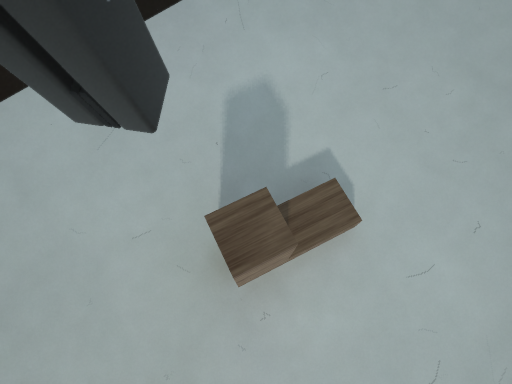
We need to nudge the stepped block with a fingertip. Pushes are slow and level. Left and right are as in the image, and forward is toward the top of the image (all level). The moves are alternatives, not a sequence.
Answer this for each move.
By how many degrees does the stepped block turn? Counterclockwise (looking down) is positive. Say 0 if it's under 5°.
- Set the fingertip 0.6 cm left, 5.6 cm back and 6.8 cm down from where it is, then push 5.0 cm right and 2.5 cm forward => 0
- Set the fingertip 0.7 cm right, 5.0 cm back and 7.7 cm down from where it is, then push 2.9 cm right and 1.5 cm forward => 0
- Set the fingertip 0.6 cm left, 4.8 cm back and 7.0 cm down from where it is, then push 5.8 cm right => 33
